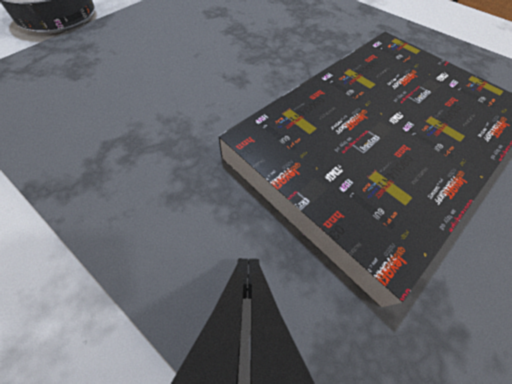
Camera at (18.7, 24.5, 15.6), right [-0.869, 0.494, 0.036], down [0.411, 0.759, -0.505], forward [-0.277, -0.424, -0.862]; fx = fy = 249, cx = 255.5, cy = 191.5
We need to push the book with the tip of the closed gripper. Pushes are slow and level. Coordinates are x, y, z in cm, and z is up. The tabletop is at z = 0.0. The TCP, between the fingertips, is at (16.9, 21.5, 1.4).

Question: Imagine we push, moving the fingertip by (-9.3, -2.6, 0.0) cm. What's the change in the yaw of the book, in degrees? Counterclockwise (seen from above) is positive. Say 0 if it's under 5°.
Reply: 0

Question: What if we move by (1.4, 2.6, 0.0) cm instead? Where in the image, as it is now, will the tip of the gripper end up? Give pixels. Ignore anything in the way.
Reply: (248, 324)

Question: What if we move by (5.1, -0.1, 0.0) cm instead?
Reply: (159, 312)
